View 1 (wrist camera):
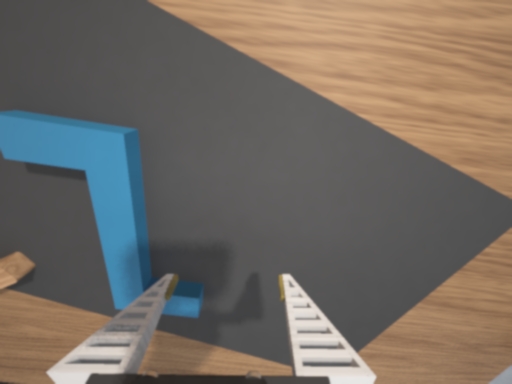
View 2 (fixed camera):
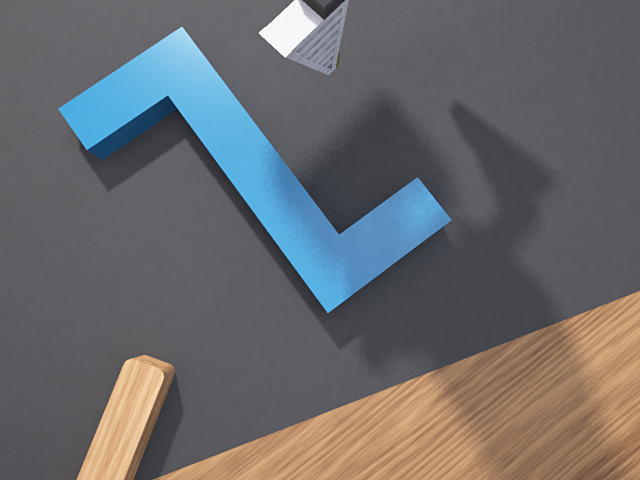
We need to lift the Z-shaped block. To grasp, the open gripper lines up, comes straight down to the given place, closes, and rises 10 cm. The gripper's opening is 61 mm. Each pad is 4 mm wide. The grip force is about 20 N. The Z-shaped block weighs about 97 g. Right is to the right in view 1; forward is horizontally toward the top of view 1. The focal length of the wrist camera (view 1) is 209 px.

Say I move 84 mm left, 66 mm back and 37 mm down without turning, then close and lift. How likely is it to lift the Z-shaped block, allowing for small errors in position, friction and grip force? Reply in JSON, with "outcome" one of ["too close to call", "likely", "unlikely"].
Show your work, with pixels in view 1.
Open fingertips: (112, 295) and (178, 295)
Their height above the table: 9 mm
Way in: a finger hits the Z-shaped block at (178, 303).
Answer: {"outcome": "unlikely"}

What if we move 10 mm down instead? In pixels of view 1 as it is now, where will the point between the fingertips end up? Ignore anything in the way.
(230, 264)

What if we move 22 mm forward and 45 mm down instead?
(234, 207)
